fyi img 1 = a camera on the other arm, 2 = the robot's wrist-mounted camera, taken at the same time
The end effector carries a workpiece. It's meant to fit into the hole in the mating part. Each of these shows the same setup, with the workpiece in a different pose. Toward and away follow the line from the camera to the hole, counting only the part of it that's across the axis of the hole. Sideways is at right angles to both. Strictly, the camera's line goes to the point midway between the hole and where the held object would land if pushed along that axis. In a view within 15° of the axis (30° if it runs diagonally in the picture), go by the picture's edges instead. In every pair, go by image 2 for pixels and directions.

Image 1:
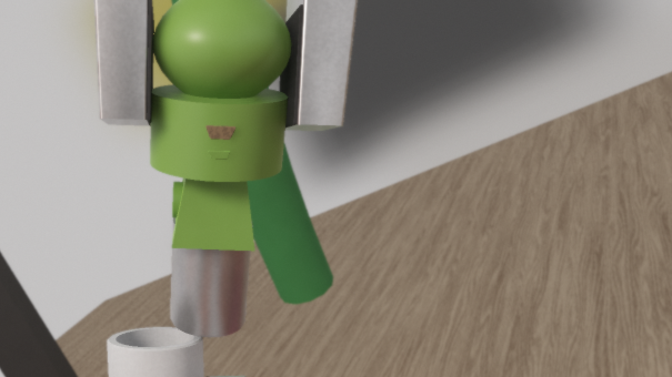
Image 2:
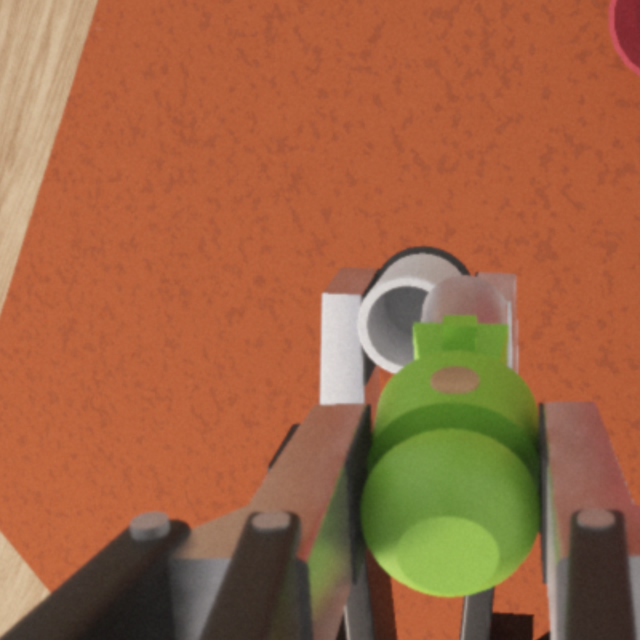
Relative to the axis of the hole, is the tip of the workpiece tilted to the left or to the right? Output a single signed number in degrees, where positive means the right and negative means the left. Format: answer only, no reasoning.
-9
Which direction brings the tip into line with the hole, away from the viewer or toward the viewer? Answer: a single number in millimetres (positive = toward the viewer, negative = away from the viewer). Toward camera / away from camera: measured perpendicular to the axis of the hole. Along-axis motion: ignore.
-9
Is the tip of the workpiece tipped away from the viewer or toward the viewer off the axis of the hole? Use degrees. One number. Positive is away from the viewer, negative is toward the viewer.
-12
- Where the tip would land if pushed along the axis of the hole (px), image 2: (466, 307)
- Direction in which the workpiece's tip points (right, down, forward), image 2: [0.01, -0.46, 0.89]

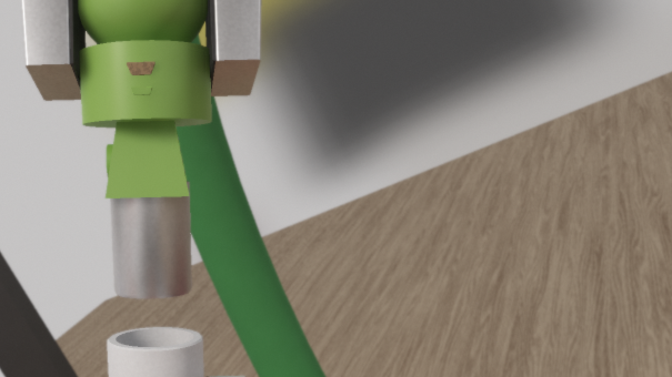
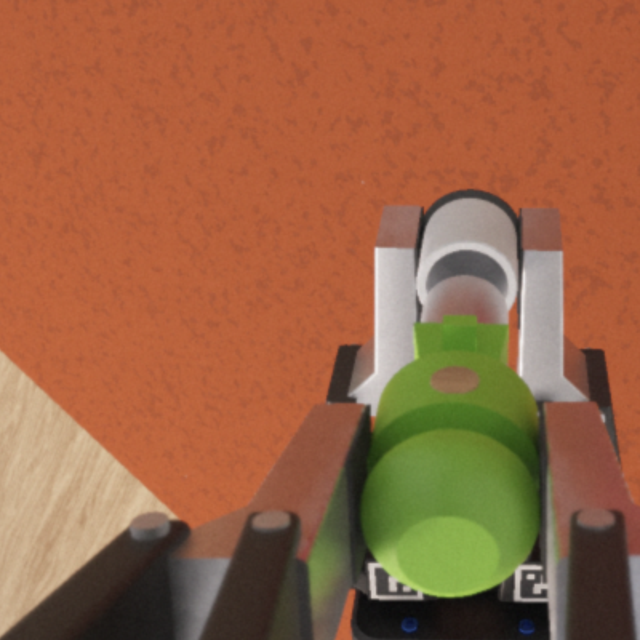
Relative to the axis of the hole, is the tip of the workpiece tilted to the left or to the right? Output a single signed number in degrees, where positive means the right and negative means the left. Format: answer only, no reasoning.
0
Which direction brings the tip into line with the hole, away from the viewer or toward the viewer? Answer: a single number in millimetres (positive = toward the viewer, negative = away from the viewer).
0
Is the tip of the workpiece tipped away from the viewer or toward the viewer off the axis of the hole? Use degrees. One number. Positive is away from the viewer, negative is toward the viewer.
0
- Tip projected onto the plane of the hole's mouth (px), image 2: (467, 286)
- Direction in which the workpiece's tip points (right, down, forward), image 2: [0.01, -0.46, 0.89]

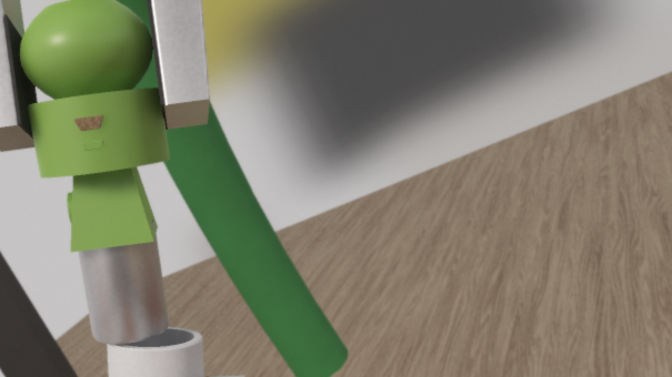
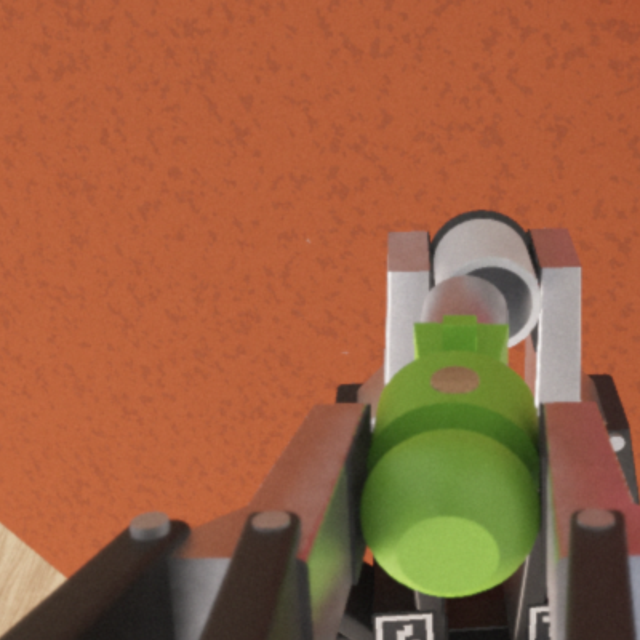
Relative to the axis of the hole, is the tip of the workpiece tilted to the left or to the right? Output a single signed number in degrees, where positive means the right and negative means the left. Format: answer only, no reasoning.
7
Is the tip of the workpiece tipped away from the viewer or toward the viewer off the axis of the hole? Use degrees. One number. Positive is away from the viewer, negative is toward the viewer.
-3
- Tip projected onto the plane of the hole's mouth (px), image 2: (464, 307)
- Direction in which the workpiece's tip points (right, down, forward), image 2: [0.01, -0.46, 0.89]
